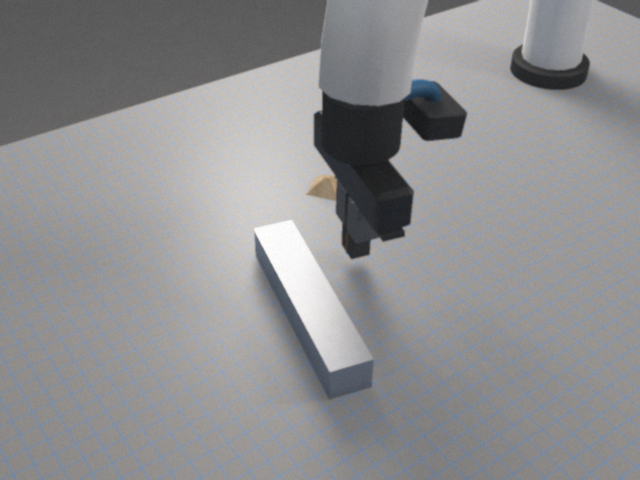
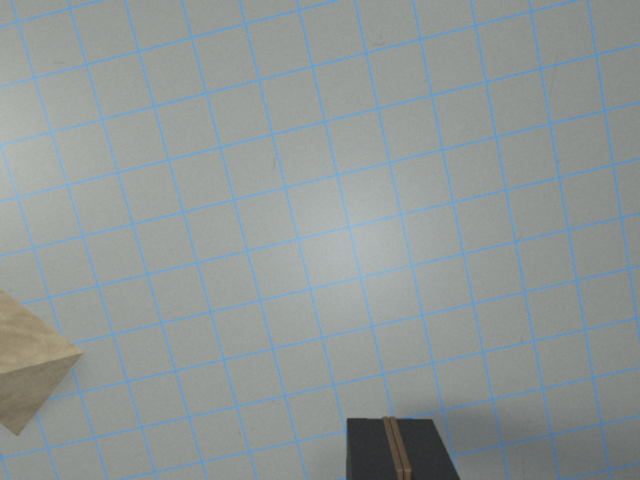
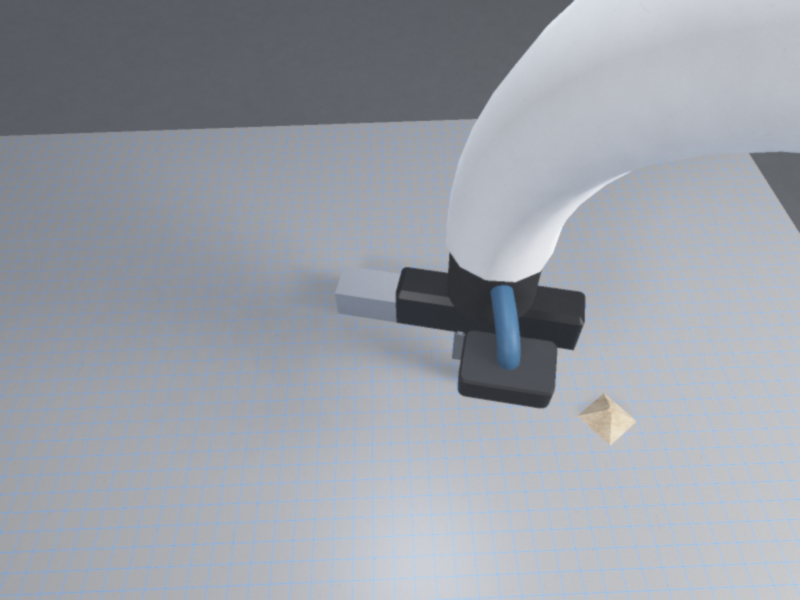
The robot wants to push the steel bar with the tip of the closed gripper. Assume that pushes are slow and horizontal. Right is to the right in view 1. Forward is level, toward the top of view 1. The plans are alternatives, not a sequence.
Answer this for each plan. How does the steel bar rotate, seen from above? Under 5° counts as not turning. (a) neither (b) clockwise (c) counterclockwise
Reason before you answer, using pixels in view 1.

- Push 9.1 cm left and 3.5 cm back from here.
Center of mass: [308, 302]
Path: [355, 250] to [246, 277]
Looking along the push, its line passes 4.9 cm right of the center of mass.
Pushing on the right turns it counterclockwise.
Answer: c

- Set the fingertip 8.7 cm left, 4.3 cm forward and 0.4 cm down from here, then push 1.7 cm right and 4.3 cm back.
Center of mass: [308, 302]
Path: [256, 222] to [272, 253]
Looking along the push, its line passes 0.4 cm right of the center of mass.
That leaves almost no lever to turn it.
Answer: a

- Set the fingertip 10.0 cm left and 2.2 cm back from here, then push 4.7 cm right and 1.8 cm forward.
Center of mass: [308, 302]
Path: [235, 266] to [292, 252]
Looking along the push, its line passes 6.5 cm left of the center of mass.
Pushing on the left turns it clockwise.
Answer: b
